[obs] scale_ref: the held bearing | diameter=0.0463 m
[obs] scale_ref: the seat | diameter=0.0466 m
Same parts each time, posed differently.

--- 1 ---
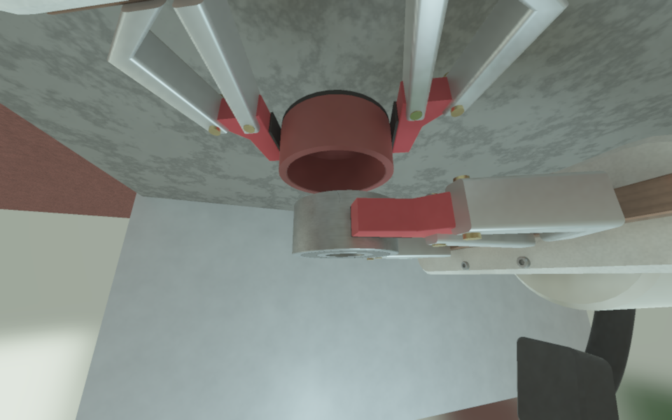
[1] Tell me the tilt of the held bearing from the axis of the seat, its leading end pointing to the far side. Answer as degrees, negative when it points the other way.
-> 0
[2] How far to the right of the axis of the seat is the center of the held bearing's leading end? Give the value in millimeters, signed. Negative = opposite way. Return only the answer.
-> 3
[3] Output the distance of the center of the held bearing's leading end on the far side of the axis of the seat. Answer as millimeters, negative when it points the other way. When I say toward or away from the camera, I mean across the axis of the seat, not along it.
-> 2
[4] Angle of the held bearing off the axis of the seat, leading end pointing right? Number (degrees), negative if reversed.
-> 0
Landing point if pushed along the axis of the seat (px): (343, 178)
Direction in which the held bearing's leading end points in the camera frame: [-0.01, -0.96, 0.28]

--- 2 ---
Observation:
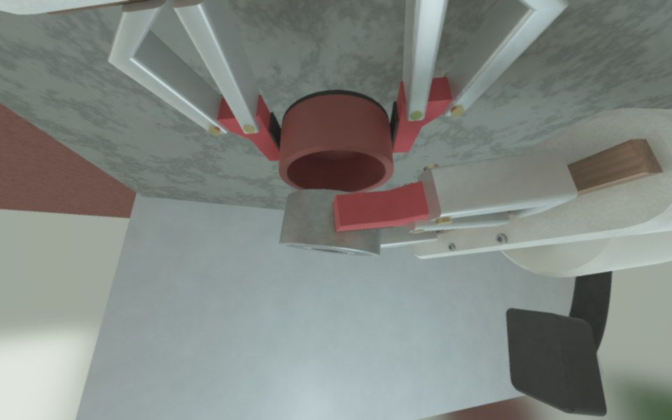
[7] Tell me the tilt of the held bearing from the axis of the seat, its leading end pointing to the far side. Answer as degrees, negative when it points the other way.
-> -2
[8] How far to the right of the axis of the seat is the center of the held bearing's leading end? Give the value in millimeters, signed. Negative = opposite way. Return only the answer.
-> -1
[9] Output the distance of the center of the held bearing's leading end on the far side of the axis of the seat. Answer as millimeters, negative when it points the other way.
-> 5
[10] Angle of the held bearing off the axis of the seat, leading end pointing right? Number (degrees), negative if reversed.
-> 7
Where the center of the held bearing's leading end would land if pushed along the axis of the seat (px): (334, 180)
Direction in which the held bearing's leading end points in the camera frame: [0.11, -0.96, 0.24]

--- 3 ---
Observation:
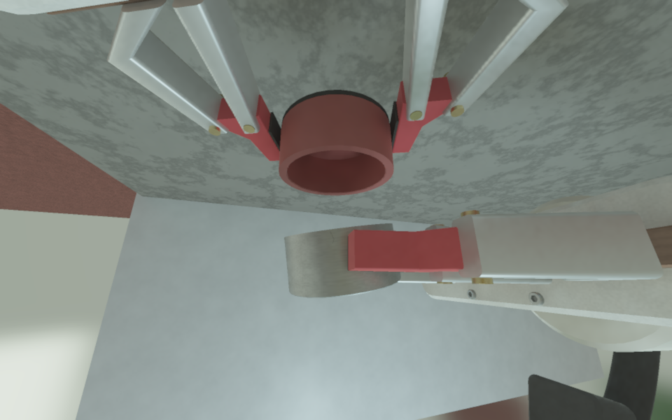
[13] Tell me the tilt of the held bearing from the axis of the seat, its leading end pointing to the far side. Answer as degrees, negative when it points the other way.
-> -8
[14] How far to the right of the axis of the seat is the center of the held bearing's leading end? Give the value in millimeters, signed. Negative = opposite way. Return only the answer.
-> 1
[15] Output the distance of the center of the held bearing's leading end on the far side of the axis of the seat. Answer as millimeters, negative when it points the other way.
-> -3
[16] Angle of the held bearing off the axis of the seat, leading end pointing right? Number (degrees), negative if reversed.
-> -6
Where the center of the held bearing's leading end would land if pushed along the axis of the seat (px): (337, 173)
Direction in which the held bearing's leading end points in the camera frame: [-0.13, -0.98, 0.14]

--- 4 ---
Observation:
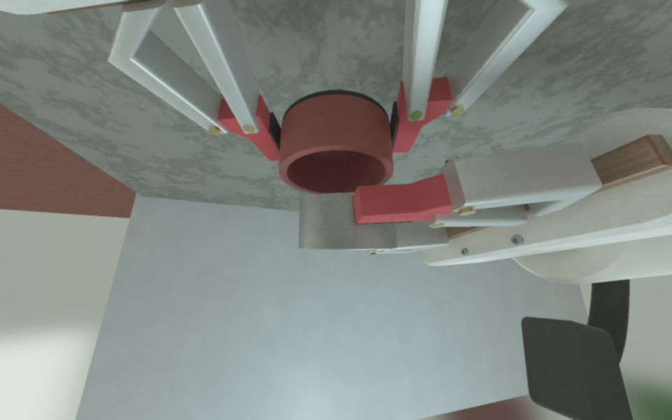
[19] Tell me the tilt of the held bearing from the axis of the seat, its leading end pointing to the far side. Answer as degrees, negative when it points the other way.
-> -9
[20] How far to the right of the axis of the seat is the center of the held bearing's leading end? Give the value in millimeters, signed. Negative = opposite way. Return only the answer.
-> 5
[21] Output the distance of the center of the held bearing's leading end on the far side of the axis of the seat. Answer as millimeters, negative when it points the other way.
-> 5
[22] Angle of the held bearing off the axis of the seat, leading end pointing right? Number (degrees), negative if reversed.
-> 1
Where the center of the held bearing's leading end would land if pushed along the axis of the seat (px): (346, 180)
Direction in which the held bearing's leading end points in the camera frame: [0.00, -0.99, 0.13]

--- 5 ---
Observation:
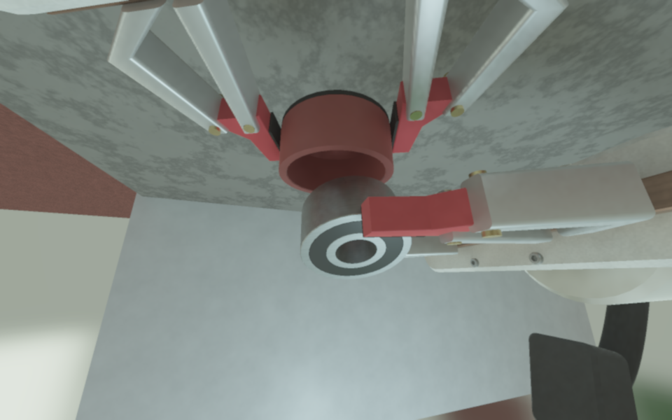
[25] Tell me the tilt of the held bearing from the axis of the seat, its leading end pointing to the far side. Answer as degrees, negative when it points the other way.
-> 28
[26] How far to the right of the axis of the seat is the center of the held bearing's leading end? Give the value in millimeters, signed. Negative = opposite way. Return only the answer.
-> 6
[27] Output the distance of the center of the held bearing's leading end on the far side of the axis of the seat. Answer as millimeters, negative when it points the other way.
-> 6
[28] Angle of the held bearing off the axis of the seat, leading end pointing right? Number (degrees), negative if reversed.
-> -5
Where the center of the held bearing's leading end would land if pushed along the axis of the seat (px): (348, 181)
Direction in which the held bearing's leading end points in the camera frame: [-0.08, -0.71, 0.70]

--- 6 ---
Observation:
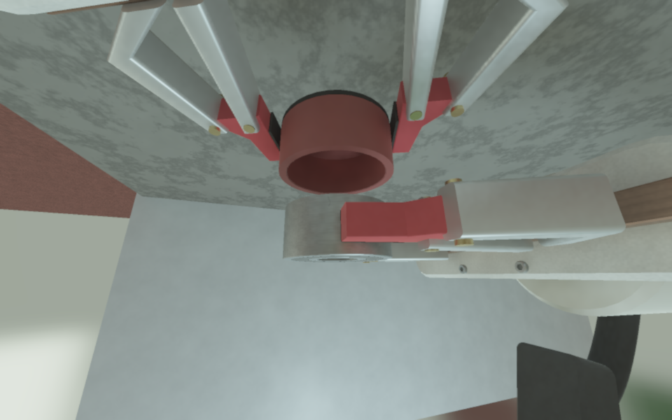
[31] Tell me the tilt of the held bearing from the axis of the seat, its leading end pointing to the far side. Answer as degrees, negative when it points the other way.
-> 0
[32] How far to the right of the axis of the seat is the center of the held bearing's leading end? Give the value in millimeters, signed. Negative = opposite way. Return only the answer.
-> 0
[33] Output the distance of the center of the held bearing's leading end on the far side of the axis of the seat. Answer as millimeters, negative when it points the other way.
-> 0
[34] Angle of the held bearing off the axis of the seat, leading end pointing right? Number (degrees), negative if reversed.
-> 0
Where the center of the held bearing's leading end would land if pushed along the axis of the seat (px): (336, 176)
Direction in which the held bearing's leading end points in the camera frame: [-0.01, -0.96, 0.28]

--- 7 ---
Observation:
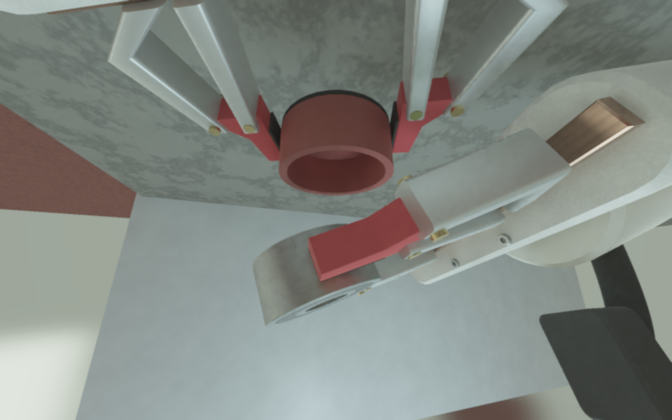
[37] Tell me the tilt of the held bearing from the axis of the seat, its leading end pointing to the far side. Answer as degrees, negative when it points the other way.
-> 11
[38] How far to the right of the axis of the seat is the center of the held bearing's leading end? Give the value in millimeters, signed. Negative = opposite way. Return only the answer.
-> -12
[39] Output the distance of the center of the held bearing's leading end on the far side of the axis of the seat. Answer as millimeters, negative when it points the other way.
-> -2
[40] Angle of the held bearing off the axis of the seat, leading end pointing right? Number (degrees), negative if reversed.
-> -20
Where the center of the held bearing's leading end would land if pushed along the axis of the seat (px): (310, 174)
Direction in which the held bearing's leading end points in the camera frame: [-0.36, -0.84, 0.42]

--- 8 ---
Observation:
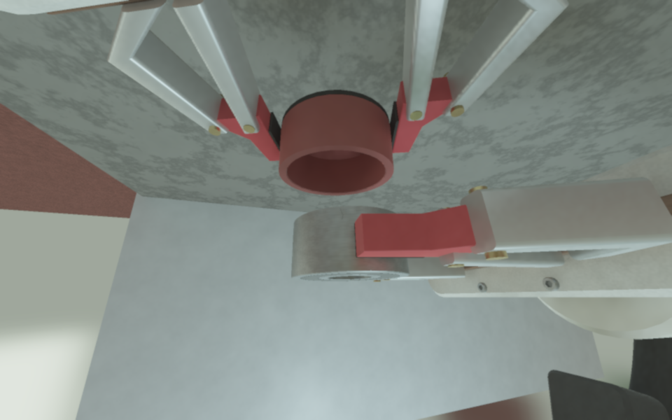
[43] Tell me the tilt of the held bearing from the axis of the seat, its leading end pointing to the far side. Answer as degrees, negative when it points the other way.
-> 5
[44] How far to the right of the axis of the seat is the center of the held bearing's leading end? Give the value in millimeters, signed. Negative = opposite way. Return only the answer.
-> 5
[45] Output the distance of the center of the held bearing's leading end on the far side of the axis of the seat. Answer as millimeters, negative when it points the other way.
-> -3
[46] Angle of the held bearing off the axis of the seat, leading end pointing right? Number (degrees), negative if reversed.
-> -1
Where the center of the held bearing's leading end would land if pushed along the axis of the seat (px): (346, 173)
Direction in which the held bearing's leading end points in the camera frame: [-0.02, -0.93, 0.36]
